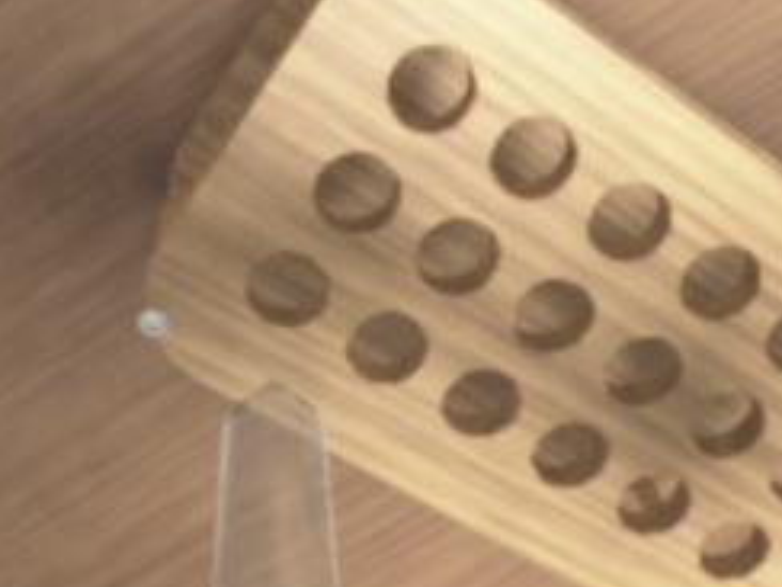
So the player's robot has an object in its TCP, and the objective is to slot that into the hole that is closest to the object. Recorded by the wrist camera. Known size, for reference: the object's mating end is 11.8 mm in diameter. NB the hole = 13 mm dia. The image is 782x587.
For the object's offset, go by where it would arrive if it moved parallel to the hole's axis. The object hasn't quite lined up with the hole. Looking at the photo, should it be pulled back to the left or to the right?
It should be pulled back to the right.
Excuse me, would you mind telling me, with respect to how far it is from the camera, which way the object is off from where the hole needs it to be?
Too near the camera
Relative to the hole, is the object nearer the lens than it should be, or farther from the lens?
Nearer
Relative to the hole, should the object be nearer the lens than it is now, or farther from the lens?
Farther
